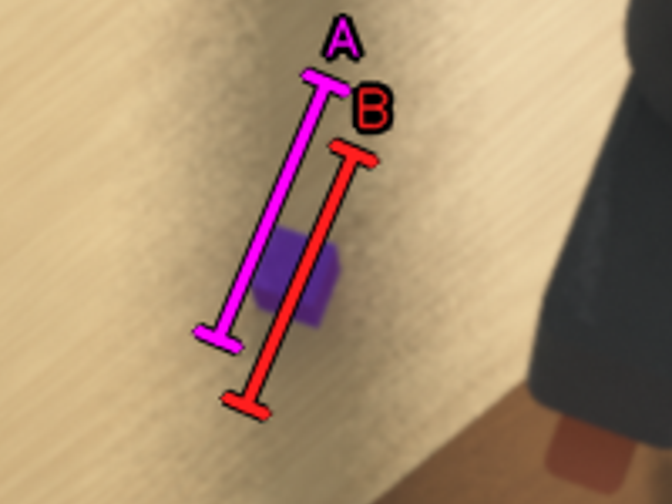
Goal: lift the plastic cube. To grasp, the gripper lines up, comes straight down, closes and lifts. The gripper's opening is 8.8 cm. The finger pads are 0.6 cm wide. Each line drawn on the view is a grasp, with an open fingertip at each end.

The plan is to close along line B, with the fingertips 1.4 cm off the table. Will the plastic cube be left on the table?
No
